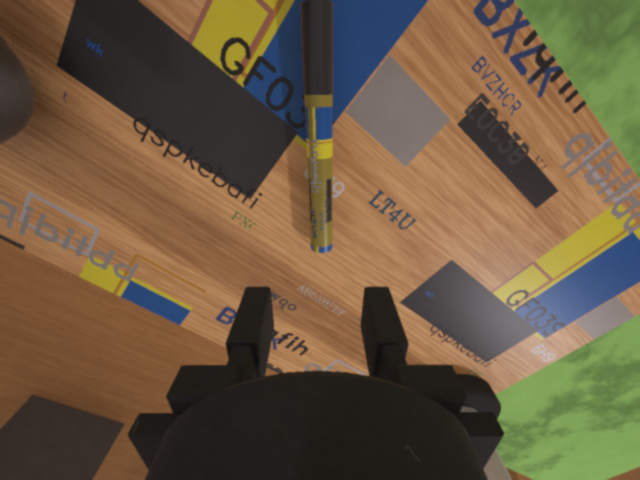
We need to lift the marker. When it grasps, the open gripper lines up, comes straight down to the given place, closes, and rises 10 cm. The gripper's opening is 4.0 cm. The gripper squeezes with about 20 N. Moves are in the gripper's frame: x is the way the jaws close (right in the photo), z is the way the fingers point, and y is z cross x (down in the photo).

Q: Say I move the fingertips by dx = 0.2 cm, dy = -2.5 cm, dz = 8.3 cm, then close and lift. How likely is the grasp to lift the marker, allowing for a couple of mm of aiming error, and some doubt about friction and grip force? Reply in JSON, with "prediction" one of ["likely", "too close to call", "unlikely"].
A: {"prediction": "too close to call"}

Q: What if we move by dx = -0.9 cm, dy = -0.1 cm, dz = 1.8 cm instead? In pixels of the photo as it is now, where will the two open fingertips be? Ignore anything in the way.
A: (260, 280) and (339, 280)

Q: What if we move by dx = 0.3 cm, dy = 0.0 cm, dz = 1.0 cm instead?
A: (281, 293) and (364, 293)

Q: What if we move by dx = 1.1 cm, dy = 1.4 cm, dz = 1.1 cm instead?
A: (300, 312) and (379, 312)

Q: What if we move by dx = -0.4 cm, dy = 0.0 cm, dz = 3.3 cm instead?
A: (273, 266) and (345, 266)

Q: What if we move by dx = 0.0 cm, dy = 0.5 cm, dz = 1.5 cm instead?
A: (277, 294) and (356, 294)

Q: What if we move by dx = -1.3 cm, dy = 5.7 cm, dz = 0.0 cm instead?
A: (256, 386) and (329, 386)

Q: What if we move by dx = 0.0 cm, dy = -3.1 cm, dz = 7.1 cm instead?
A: (285, 189) and (349, 189)
